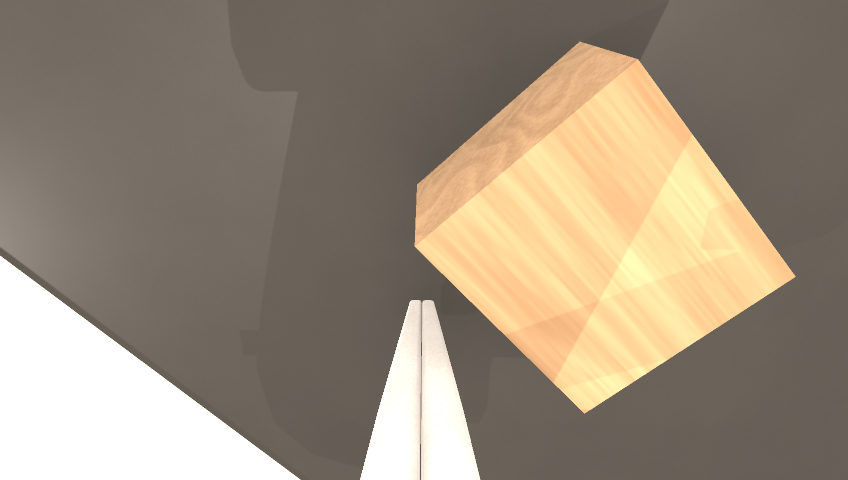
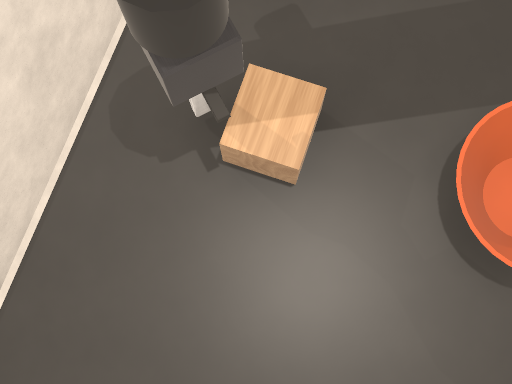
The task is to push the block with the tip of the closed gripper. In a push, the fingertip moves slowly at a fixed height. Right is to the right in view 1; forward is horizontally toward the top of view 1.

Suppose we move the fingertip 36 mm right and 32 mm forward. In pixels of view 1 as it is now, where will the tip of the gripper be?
(536, 227)

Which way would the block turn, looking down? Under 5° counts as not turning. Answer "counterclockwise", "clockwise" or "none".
none

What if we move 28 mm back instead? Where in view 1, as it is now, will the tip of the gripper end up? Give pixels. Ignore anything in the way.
(421, 385)

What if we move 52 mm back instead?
(422, 436)
